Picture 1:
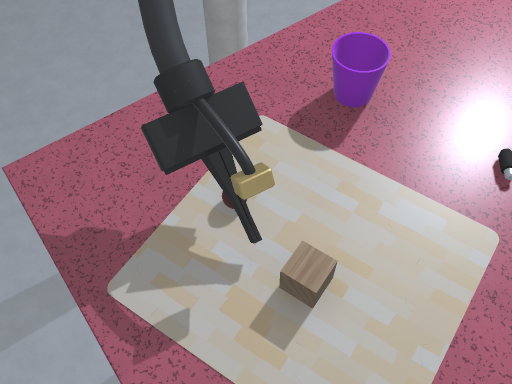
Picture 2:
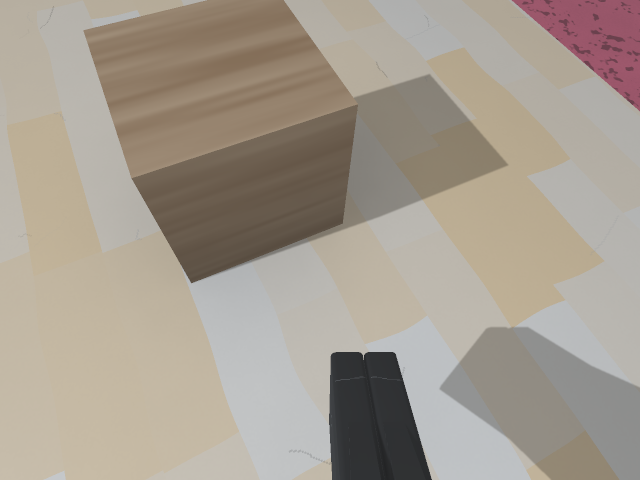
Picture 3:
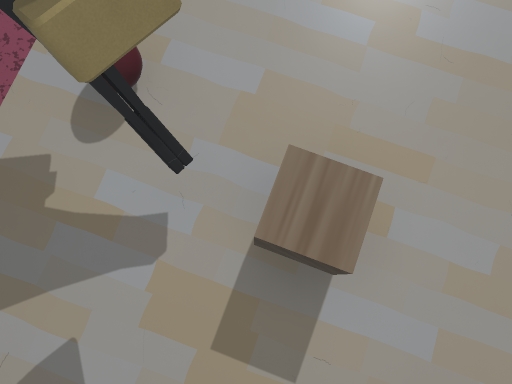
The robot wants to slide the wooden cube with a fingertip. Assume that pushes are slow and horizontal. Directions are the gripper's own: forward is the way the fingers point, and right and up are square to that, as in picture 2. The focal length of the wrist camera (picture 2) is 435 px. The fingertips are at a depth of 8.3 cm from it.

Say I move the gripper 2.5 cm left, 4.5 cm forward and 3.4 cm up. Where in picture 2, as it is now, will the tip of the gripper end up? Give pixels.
(250, 156)

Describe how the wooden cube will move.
It slides along with almost no turn.
